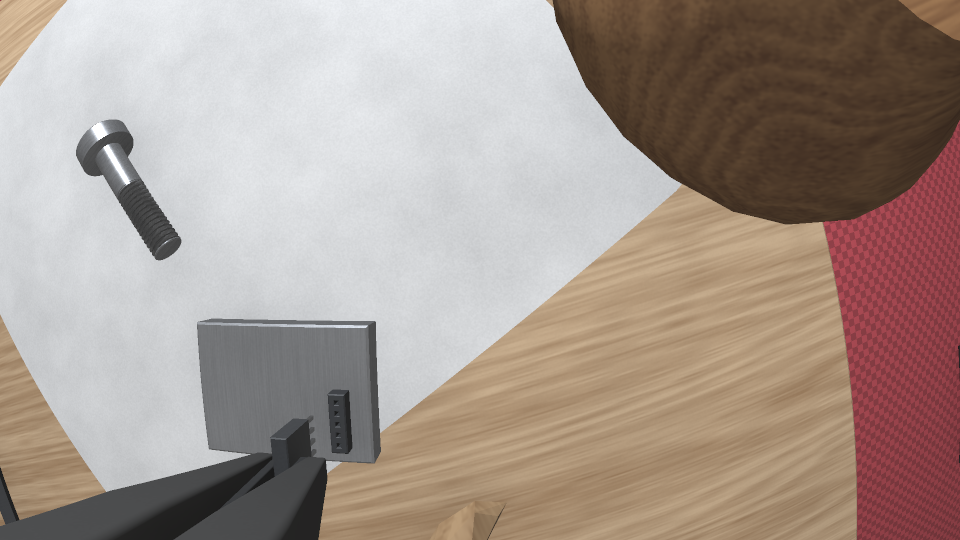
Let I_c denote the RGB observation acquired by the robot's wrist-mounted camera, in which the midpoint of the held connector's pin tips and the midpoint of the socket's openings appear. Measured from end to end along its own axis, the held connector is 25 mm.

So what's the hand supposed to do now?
Shift the held connector 4.8 mm to the right and 1.9 mm toward the top of the picture. Then guide it straight in.
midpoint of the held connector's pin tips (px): (313,439)
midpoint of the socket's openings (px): (337,424)
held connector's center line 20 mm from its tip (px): (289,464)
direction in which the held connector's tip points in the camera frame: [0.02, -0.04, 1.00]
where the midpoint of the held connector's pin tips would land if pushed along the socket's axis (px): (323,429)
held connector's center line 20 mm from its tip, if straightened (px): (290,464)
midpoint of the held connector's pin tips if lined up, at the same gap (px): (328,434)
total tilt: 1°
